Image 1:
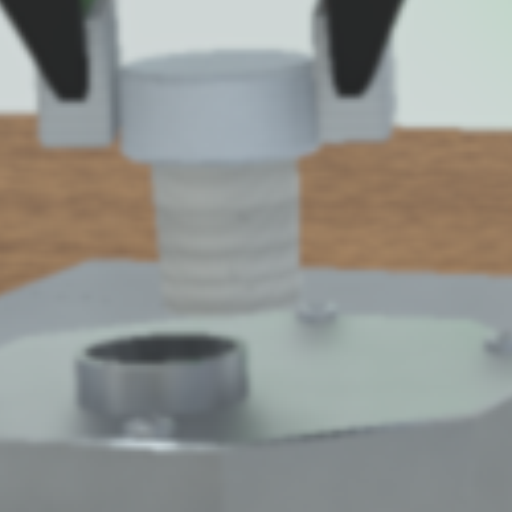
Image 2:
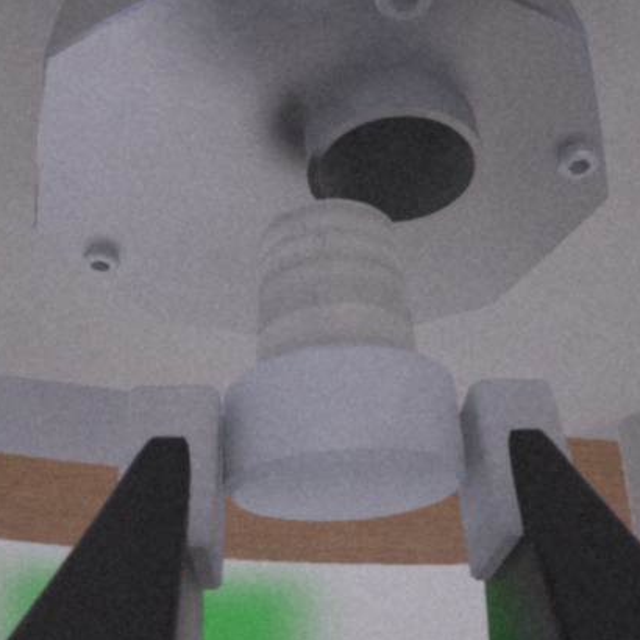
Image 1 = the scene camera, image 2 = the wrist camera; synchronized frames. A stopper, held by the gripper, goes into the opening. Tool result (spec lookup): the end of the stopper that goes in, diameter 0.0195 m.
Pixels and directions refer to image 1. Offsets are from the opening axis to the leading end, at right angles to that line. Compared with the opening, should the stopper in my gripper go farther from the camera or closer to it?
It should go closer to the camera.
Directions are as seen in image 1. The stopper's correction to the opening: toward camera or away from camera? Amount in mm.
Toward camera, 8.1 mm.
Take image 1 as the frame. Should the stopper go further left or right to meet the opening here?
left
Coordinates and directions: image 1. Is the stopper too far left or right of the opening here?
right
